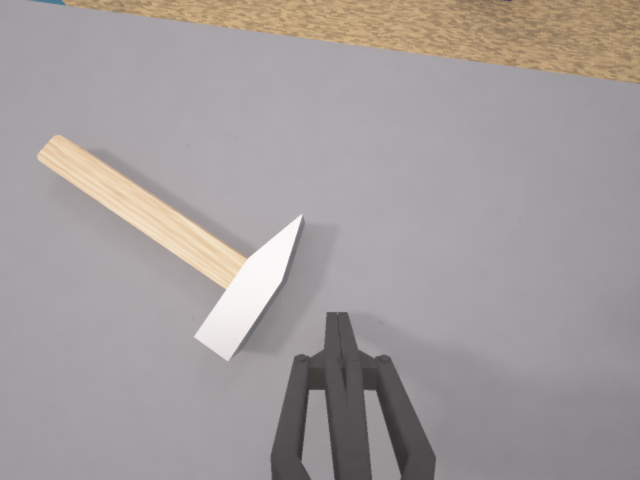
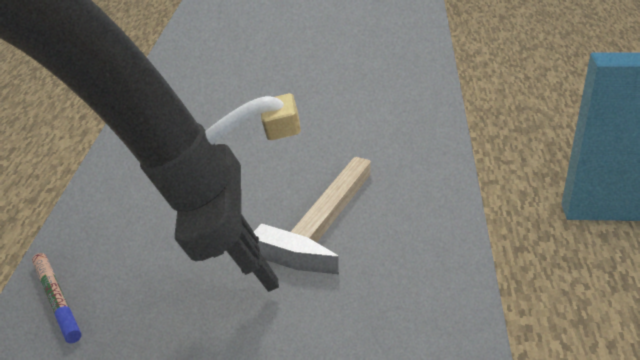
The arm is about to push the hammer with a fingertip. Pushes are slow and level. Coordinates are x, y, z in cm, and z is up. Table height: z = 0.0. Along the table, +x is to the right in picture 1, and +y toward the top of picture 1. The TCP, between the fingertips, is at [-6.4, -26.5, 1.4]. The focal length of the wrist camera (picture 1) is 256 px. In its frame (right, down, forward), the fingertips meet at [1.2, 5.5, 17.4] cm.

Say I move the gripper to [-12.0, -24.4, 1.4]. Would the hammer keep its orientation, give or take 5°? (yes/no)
yes

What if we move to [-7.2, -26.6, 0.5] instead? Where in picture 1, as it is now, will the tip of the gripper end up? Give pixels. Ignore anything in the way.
[324, 319]
